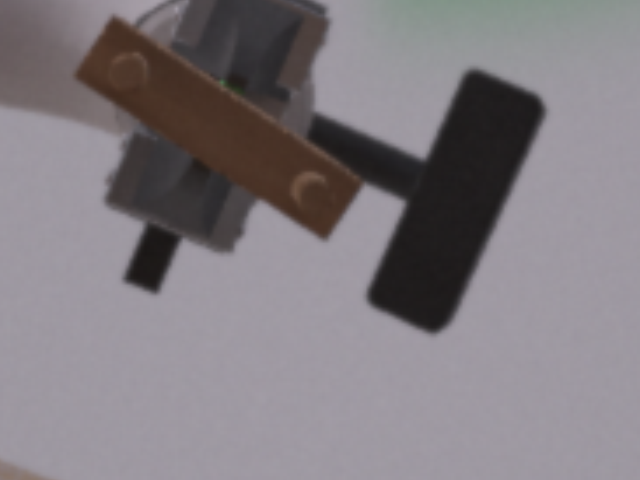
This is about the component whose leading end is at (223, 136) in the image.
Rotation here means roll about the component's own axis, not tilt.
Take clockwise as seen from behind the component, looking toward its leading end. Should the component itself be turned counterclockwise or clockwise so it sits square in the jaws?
clockwise
